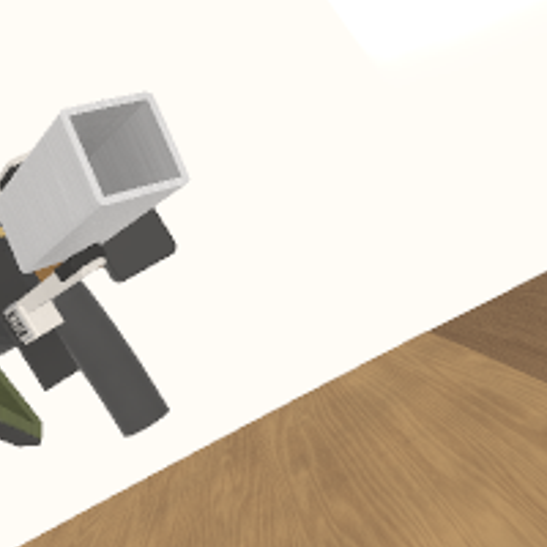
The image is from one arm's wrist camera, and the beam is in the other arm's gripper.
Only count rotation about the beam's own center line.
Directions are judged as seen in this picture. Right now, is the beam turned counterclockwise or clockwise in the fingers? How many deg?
clockwise, 10.7°
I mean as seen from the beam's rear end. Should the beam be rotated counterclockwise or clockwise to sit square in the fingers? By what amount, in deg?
clockwise, 10.7°
